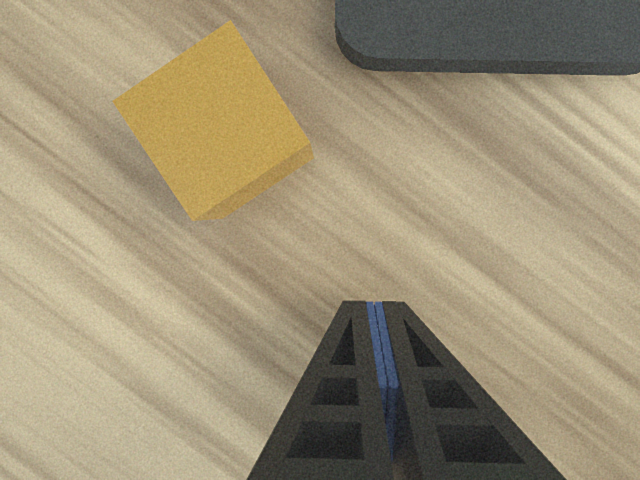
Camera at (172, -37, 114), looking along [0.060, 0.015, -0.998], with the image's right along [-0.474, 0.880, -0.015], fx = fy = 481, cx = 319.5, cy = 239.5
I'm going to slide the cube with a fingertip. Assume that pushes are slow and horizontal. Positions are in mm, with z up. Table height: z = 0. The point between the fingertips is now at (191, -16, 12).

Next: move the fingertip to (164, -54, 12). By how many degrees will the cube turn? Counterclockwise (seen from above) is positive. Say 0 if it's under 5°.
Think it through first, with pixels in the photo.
The push goes from (371, 335) to (274, 138).
In the photo, it goes mostly up.
The center of mass is at (226, 133).
The push's line passes right of the center of mass.
Pushing up, right of the center of mass, turns it counterclockwise.
Answer: 28

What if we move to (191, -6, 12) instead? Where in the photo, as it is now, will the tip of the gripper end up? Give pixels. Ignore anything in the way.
(413, 358)
